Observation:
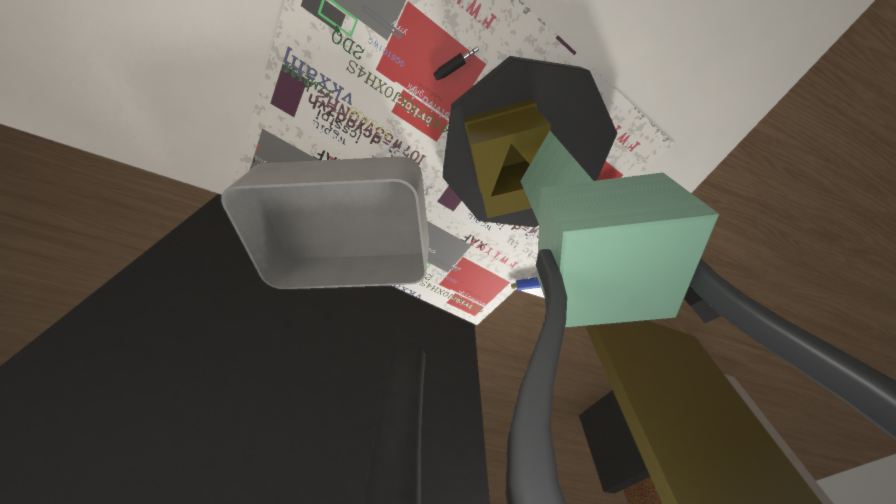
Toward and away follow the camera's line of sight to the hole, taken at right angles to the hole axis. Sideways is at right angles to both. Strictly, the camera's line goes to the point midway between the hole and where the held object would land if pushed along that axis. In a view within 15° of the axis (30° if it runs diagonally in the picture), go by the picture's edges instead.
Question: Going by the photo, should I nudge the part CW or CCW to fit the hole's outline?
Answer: Nudge it 7° CCW.
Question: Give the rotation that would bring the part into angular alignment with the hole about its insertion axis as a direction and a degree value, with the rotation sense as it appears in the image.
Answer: anticlockwise 7 deg
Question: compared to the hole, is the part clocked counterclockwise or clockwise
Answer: clockwise
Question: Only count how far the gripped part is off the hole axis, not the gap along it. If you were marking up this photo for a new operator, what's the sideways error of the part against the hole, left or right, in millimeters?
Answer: Right, 23.6 mm
